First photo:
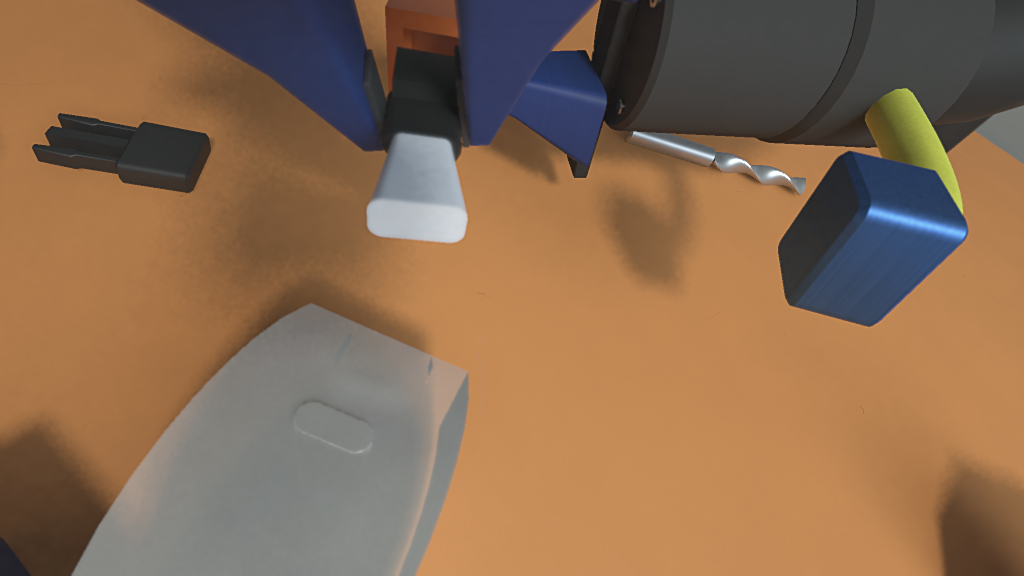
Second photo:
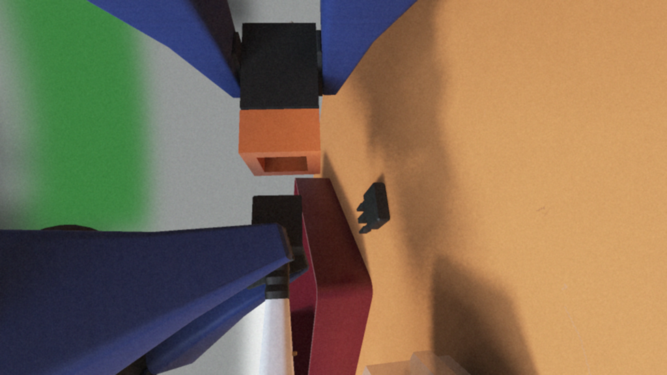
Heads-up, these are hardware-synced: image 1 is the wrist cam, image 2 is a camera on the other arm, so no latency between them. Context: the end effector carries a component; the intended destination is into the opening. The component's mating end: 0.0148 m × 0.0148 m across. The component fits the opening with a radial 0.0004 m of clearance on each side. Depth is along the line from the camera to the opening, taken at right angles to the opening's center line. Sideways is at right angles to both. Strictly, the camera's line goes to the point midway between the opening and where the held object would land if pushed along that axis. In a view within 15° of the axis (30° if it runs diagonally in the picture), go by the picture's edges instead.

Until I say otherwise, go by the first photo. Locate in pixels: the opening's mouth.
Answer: (432, 62)

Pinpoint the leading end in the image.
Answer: (425, 79)

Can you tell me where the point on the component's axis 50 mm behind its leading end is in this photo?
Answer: (418, 211)

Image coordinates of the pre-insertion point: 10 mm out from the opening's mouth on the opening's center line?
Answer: (426, 80)

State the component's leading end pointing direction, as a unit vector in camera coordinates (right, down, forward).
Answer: [-0.08, -0.77, 0.63]

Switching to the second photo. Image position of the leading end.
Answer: (278, 202)

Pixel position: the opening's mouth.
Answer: (284, 164)

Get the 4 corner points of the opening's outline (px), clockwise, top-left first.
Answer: (256, 157), (306, 156), (308, 170), (264, 172)

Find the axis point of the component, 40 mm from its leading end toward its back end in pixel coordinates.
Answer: (277, 337)

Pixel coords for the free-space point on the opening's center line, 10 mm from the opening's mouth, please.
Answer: (284, 193)

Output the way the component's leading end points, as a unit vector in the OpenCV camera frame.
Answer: [-0.05, -0.93, 0.36]

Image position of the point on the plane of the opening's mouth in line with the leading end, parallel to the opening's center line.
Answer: (278, 164)

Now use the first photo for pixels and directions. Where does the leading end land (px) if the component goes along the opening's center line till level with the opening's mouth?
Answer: (433, 56)

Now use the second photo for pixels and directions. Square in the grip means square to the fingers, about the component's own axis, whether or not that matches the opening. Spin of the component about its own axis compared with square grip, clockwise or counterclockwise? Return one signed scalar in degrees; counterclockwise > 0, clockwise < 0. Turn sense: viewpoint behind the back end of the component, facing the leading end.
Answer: -12

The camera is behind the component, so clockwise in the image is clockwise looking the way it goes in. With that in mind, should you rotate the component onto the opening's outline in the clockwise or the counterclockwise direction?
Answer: Rotate it in the counterclockwise direction.

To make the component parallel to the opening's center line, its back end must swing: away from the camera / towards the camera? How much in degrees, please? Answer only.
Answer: away, 7°

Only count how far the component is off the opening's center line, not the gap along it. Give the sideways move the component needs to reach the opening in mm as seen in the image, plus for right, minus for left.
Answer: +2 mm

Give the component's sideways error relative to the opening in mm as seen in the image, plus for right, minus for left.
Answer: -2 mm

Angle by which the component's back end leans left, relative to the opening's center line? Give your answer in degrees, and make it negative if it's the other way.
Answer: 1
